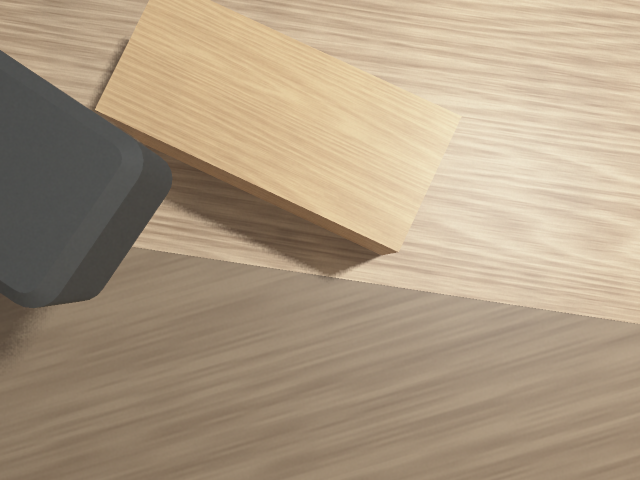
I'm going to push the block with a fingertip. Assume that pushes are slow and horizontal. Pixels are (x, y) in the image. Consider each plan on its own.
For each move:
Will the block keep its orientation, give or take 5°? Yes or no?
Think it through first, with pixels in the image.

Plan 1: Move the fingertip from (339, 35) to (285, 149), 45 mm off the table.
Center of mass: (283, 131)
Looking along the push, its line passes 7 mm left of the center of mass.
Pushing on the left turns it clockwise.
Answer: No

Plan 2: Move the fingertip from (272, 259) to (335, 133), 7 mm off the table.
Center of mass: (283, 131)
Looking along the push, its line passes 20 mm right of the center of mass.
Pushing on the right turns it counterclockwise.
Answer: No

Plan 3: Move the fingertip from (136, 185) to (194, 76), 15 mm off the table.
Center of mass: (283, 131)
Looking along the push, its line passes 56 mm left of the center of mass.
Pushing on the left turns it clockwise.
Answer: No

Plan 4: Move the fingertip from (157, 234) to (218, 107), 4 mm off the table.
Center of mass: (283, 131)
Looking along the push, its line passes 41 mm left of the center of mass.
Pushing on the left turns it clockwise.
Answer: No

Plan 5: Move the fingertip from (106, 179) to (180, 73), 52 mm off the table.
Center of mass: (283, 131)
Looking along the push, its line passes 48 mm left of the center of mass.
Pushing on the left turns it clockwise.
Answer: No
